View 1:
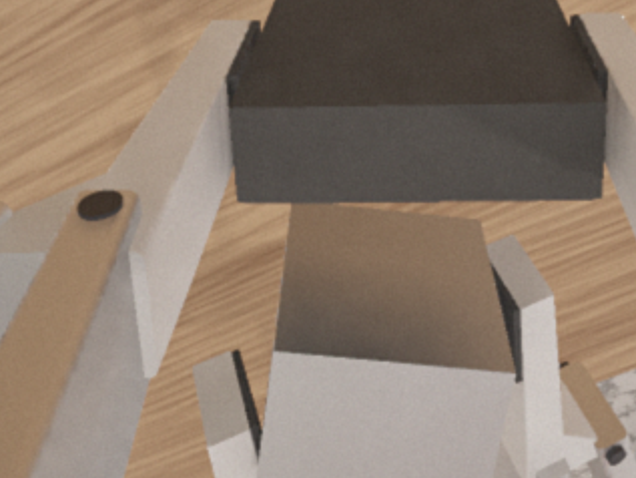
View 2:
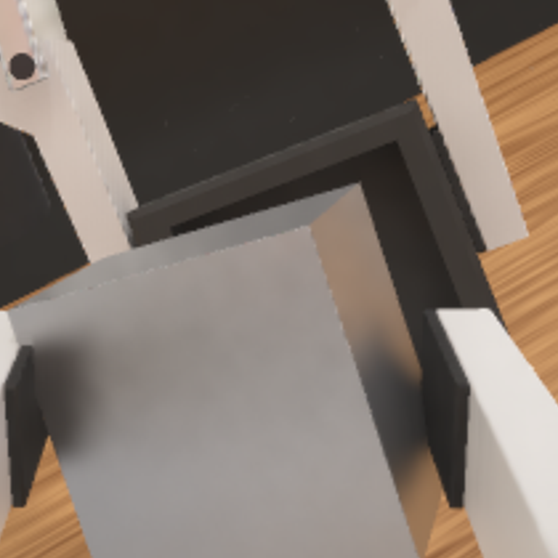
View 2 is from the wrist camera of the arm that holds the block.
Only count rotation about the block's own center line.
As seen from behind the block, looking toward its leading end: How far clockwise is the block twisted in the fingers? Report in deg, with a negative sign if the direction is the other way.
-19
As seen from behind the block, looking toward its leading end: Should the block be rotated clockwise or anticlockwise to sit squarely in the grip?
Clockwise
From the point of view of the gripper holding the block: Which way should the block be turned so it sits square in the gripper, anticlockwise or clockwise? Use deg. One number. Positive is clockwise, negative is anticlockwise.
19
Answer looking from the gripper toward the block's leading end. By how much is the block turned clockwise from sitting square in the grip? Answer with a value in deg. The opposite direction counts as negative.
-19
